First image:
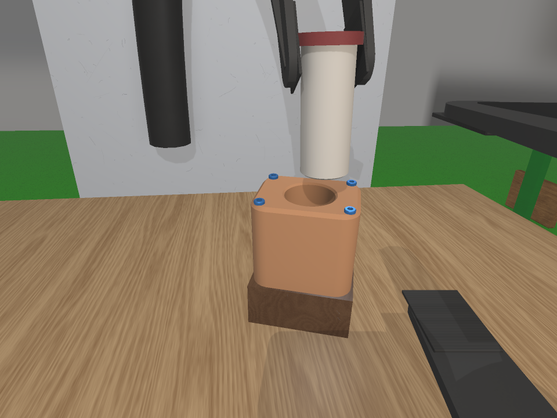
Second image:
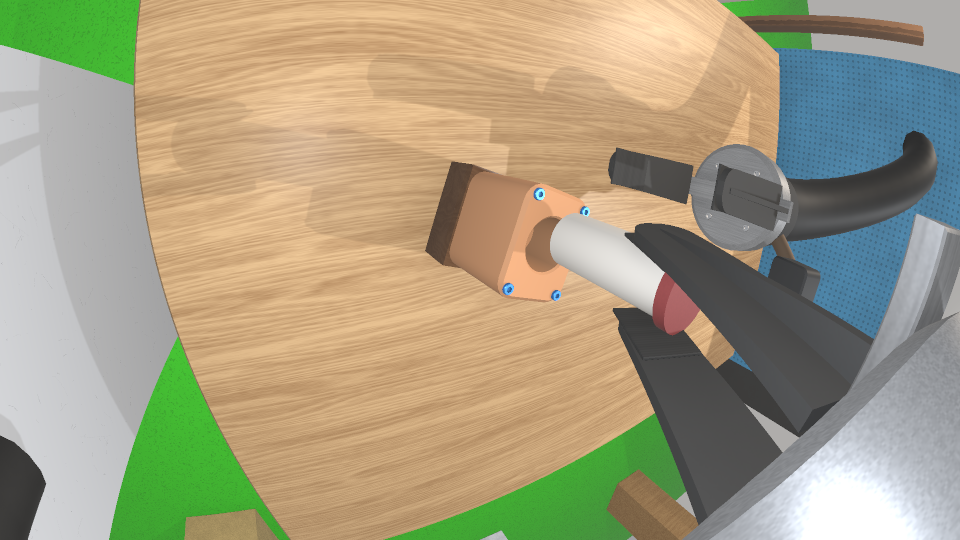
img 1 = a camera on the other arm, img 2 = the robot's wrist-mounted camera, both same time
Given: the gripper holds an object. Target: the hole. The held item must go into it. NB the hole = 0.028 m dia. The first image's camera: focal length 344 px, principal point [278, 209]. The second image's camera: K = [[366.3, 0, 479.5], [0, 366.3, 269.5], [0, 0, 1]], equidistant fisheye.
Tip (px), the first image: [324, 172]
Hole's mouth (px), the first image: [309, 193]
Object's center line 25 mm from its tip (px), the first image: [325, 124]
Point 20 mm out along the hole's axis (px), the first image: [311, 158]
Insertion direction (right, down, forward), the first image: [0.00, 0.88, 0.48]
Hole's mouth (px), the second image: [549, 245]
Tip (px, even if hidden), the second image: [569, 239]
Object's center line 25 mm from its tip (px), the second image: [608, 256]
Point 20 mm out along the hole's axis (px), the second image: [578, 258]
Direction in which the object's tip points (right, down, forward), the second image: [-0.46, -0.35, 0.81]
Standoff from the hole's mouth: 12.5 mm
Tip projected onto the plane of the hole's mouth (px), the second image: [552, 232]
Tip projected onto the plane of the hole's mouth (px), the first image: [322, 193]
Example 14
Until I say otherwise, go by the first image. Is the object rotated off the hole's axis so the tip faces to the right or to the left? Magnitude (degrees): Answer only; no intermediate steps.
2 deg right
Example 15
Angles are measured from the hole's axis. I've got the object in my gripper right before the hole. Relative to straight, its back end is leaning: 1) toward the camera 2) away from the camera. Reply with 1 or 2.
2
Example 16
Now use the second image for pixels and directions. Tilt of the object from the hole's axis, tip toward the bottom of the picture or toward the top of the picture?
Up
